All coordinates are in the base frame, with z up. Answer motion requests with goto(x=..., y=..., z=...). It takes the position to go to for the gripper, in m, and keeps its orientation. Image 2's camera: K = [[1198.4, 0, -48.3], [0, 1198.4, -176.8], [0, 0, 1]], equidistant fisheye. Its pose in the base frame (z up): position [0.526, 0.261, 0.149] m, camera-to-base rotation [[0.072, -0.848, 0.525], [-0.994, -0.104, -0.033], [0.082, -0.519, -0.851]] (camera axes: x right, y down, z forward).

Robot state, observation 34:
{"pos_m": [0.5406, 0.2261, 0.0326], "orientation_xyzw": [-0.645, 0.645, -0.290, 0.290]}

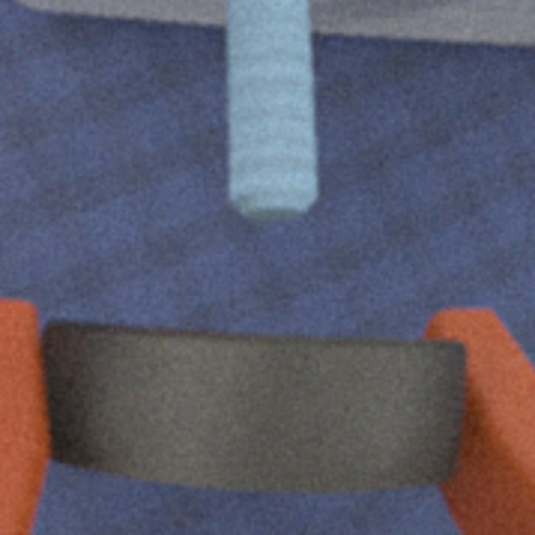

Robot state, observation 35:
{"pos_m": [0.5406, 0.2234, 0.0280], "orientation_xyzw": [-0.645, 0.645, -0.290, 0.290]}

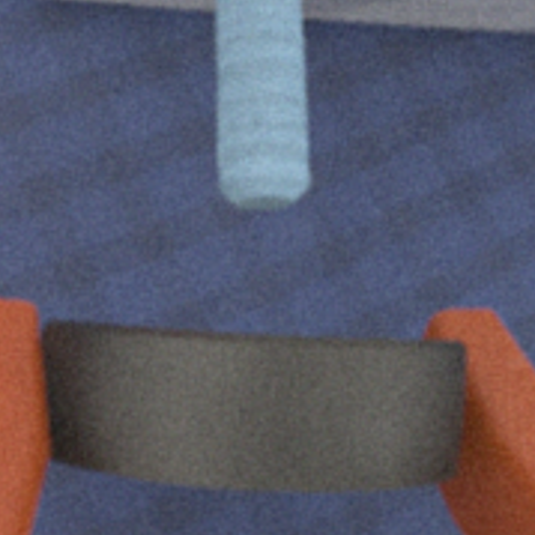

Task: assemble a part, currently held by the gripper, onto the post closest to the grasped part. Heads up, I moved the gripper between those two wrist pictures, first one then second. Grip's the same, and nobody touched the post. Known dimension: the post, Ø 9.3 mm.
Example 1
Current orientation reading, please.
[-0.645, 0.645, -0.290, 0.290]
